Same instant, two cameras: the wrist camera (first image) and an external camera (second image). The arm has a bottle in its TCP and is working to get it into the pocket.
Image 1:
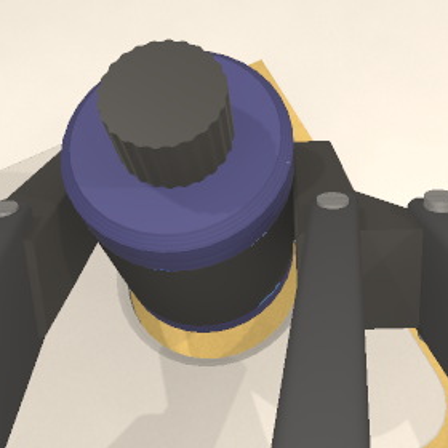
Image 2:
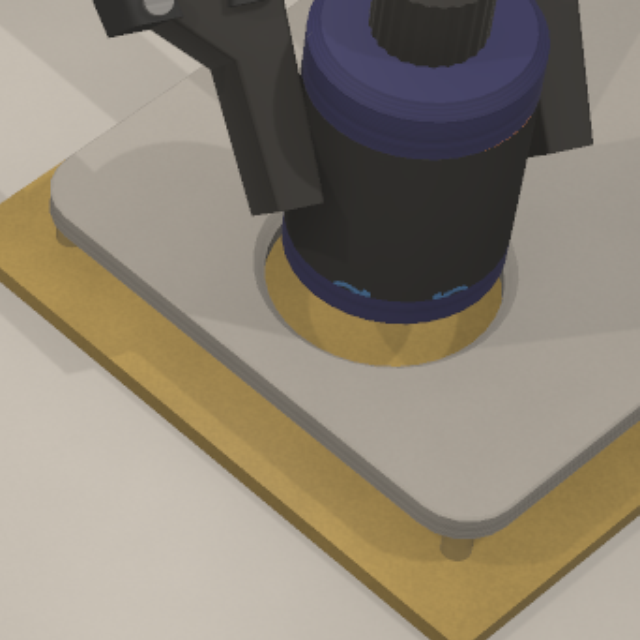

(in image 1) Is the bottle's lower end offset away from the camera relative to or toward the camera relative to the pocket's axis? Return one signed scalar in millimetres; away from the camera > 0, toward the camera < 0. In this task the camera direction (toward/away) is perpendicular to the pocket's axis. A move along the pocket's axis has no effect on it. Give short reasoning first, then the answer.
Image 1: leading end at (210, 250), pocket at (213, 266)
Image 2: leading end at (392, 246), pocket at (385, 266)
Let g be the gap along the axis, d the offset away from image 1's camera, and s the offset to the right in image 1
s ≈ 0.4 mm
In image 1 it looks 3.4 mm out along the axis: 0.35 g + 0.94 d = 3.4
In image 2 it looks 3.2 mm out along the axis: 0.67 g - 0.53 d - 0.53 s = 3.2
Solving: g = 6.1 mm, d = 1.3 mm
So: 1.3
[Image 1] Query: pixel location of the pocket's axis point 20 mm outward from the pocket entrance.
(202, 232)
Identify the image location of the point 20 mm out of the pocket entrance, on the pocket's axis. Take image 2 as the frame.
(399, 182)
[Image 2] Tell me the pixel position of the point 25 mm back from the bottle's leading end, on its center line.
(410, 138)
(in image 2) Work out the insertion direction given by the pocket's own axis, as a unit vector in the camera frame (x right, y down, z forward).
[0.02, 0.58, 0.81]
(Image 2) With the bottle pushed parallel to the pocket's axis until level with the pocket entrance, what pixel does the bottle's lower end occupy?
(388, 272)
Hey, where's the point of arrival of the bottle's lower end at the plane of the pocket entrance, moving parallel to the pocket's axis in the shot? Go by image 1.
(213, 260)
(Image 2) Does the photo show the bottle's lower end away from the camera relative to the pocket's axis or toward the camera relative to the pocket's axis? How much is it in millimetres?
toward, 1.2 mm
